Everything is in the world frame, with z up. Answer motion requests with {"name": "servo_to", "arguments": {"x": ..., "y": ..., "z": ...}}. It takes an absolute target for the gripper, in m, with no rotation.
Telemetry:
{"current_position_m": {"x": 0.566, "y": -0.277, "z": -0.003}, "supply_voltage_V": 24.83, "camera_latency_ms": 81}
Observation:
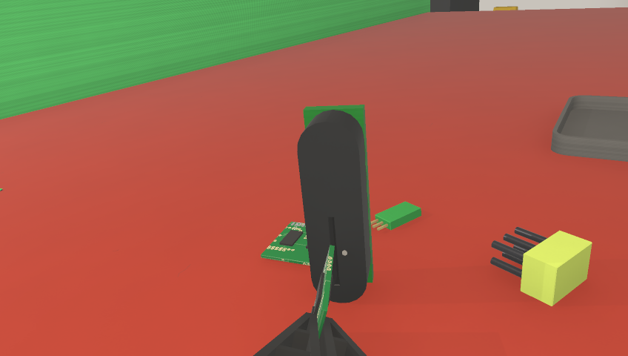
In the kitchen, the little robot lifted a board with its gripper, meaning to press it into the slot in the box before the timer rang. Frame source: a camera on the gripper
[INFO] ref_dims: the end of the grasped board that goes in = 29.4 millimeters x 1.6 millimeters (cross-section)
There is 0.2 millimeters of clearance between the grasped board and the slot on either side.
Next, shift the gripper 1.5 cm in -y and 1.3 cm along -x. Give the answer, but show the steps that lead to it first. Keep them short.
Now at {"x": 0.566, "y": -0.277, "z": -0.003}
Move by {"x": -0.013, "y": -0.015, "z": 0.000}
x: 0.566 - 0.013 = 0.553
y: -0.277 - 0.015 = -0.292
z: -0.003 + 0.000 = -0.003
Final answer: {"name": "servo_to", "arguments": {"x": 0.553, "y": -0.292, "z": -0.003}}

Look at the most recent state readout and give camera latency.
81 ms
